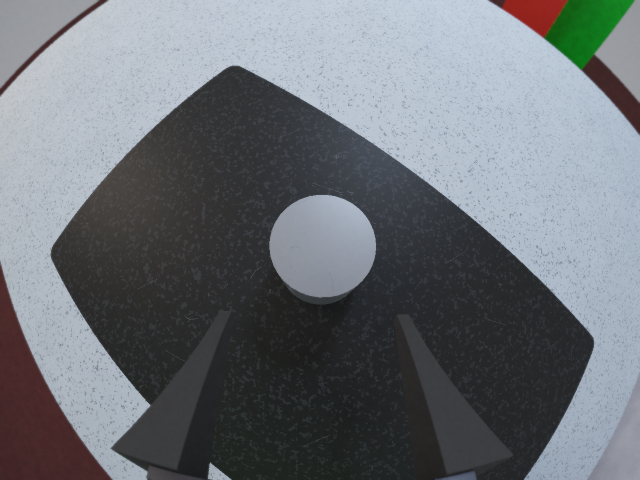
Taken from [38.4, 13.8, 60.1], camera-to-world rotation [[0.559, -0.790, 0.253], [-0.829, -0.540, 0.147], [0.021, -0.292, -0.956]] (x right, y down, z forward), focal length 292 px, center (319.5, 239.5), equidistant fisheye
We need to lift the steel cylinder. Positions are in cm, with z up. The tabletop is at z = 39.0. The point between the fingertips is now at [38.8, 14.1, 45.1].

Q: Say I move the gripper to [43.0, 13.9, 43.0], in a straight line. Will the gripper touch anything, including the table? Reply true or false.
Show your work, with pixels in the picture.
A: Path of the gripper's tip: [314, 318] to [355, 261]
Height above the table: 6.1 cm to 4.0 cm
After 3.7 cm, a finger hits the steel cylinder at [275, 267].
Answer: true

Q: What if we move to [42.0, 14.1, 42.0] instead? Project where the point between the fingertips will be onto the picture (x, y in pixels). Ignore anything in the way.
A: [343, 276]

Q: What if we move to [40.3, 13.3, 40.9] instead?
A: [335, 306]
